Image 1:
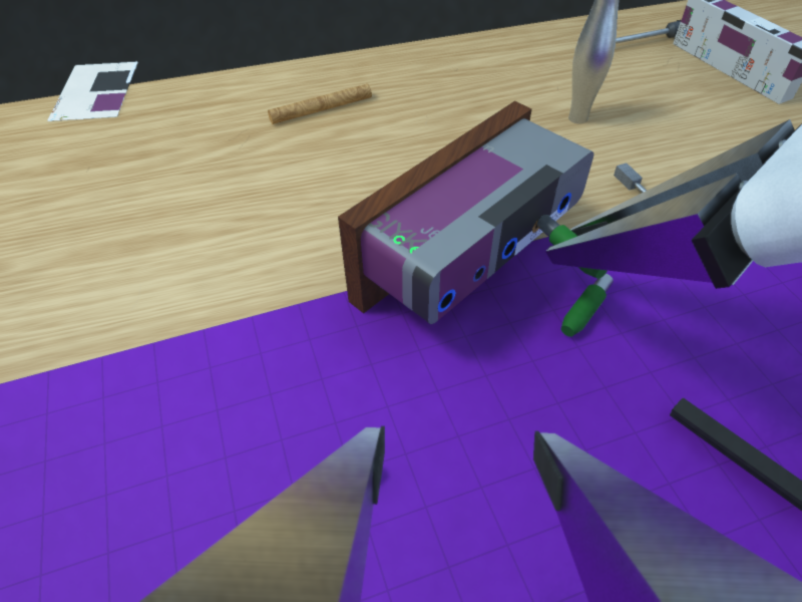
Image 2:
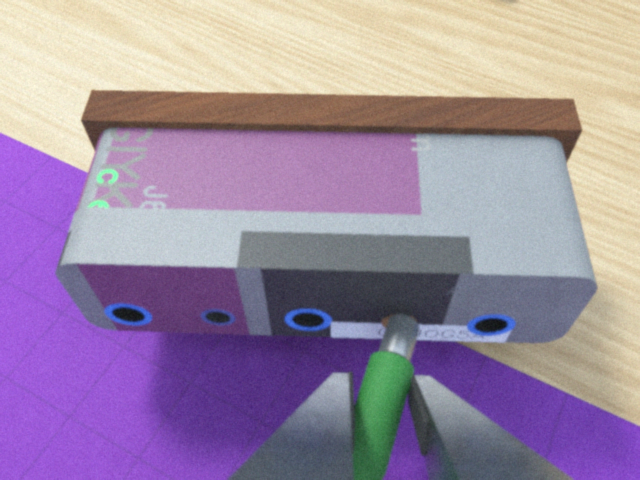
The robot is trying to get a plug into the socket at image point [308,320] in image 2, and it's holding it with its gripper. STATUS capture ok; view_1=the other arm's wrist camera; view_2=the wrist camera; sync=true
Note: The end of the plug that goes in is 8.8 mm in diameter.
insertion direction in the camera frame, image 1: [-0.71, -0.53, 0.46]
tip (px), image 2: (405, 320)
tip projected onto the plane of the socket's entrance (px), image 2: (404, 317)
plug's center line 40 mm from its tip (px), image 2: (363, 457)
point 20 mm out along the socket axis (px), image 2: (304, 387)
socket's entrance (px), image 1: (509, 248)
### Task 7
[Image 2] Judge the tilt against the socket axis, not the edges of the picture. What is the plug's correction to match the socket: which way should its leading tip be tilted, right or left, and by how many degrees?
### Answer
Left, 17 degrees
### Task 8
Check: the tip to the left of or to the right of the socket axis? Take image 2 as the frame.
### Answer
right
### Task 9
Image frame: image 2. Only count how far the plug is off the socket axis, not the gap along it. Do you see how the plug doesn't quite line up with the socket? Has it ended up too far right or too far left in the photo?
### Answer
It's ended up too far right.
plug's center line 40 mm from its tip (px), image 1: (590, 262)
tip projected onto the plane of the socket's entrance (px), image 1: (540, 219)
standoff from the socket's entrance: 1 mm
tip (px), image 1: (541, 220)
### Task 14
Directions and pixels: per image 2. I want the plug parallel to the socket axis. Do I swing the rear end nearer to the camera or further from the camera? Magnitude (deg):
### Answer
further, 4°
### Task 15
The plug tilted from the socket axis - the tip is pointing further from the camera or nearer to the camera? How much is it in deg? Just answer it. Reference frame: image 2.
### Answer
further, 4°
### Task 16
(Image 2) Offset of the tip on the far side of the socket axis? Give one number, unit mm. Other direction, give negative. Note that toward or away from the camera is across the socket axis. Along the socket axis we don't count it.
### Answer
-3
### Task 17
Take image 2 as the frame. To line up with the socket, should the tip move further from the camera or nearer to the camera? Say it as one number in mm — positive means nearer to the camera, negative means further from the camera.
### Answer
-3
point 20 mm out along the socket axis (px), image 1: (539, 266)
